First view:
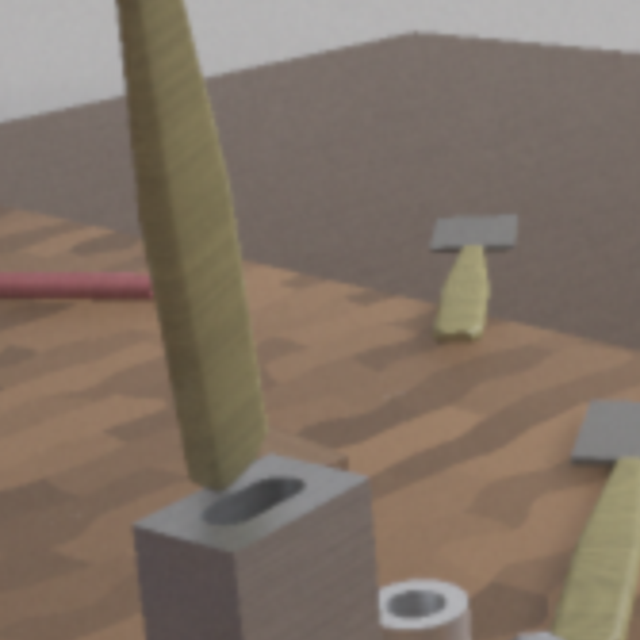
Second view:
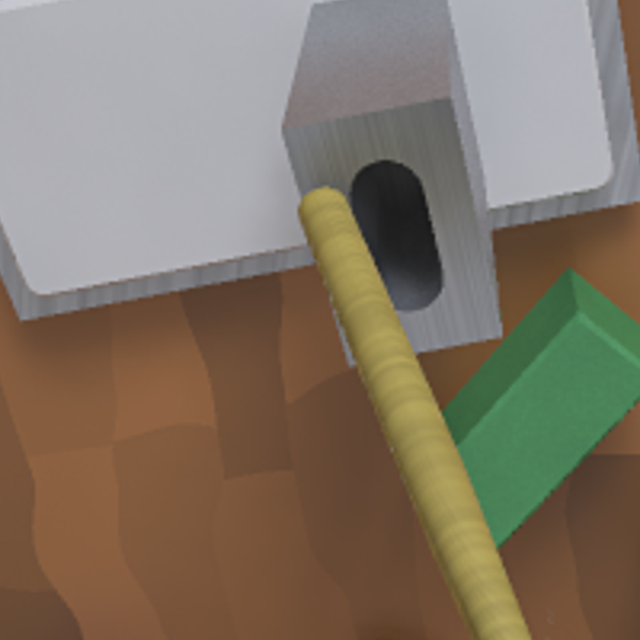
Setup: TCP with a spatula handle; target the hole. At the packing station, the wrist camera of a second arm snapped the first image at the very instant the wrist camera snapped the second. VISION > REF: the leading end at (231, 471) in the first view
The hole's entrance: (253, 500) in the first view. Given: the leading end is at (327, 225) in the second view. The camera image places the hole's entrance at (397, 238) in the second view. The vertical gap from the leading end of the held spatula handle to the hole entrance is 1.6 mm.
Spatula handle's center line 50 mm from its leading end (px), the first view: (183, 196)
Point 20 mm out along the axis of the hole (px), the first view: (241, 370)
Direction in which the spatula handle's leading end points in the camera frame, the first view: [0.04, 0.81, 0.59]
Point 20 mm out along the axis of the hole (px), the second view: (395, 304)
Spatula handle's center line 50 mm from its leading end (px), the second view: (450, 517)
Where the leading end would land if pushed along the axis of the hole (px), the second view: (328, 221)
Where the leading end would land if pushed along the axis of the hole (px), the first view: (232, 482)
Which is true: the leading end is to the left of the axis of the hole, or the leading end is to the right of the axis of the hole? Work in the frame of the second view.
Left
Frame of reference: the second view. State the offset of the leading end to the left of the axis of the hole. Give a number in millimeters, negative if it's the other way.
8.2
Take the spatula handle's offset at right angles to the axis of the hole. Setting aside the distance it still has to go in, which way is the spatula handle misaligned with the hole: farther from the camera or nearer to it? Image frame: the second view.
Nearer
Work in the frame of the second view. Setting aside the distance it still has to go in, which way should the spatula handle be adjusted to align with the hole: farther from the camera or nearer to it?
Farther
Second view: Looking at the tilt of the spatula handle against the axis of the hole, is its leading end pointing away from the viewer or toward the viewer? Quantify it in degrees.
Toward, 12 degrees
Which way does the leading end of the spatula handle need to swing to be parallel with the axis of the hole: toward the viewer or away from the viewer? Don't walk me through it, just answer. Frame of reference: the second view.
Away
